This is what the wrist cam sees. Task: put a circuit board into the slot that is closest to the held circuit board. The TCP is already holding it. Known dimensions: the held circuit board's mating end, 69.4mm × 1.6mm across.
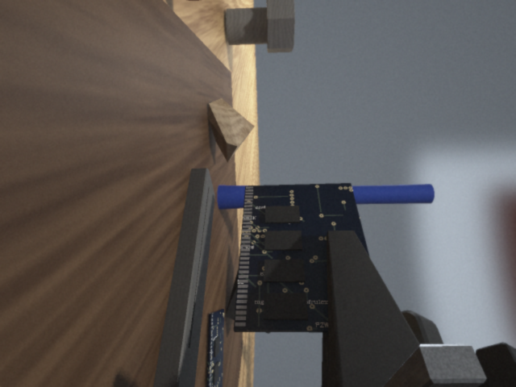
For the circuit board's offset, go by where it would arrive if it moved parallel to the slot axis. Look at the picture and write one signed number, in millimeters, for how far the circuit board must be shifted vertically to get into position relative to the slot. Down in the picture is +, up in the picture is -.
+4 mm
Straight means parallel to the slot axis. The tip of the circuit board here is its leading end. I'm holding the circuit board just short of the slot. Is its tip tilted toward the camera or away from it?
Away from the camera.
